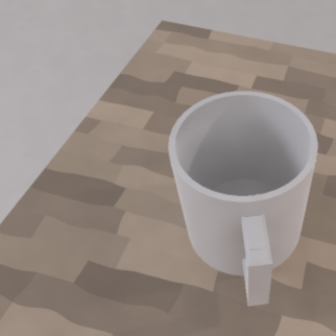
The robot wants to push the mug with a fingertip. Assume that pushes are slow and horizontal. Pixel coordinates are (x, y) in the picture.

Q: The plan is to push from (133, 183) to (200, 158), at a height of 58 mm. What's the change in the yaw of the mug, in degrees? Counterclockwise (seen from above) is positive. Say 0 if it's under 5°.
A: -31
